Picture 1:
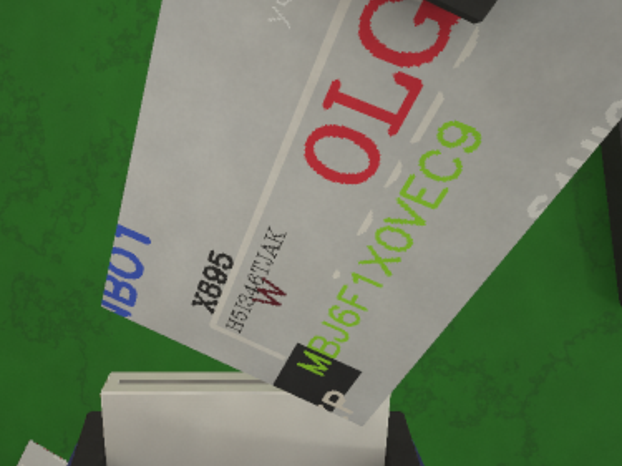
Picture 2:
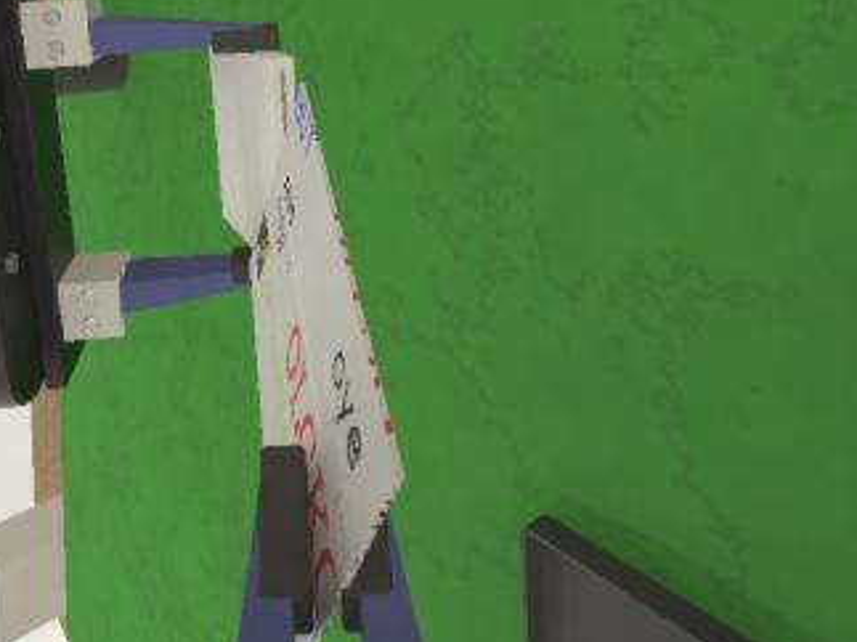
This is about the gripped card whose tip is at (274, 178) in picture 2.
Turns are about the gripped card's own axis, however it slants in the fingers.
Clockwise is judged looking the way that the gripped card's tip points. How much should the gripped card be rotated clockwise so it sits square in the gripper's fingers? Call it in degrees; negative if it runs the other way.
-16.5
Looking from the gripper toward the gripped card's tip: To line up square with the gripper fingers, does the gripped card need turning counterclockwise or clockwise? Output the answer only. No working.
counterclockwise
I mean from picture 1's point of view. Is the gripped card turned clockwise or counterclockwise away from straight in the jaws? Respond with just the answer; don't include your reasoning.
clockwise
